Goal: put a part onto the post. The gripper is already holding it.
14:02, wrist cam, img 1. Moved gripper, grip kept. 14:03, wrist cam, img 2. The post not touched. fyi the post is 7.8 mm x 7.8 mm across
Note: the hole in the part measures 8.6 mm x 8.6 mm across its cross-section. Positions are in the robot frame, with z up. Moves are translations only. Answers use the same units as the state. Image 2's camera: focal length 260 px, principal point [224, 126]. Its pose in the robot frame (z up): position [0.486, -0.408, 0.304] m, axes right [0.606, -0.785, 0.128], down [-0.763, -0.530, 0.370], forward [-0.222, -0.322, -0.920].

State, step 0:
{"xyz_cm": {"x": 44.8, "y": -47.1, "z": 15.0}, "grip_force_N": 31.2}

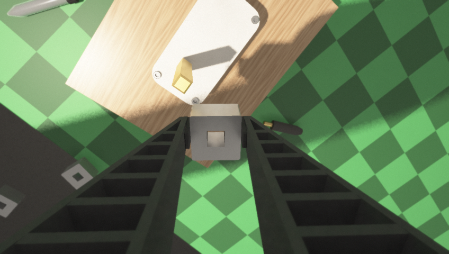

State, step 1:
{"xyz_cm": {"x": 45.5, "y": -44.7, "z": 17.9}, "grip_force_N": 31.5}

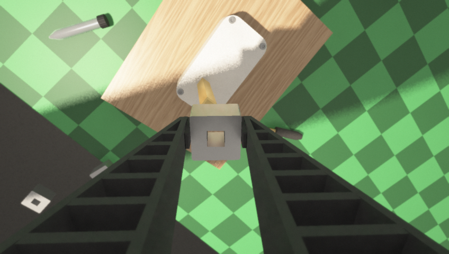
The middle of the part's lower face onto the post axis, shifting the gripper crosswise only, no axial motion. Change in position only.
{"x": 0.0, "y": 0.2, "z": 0.0}
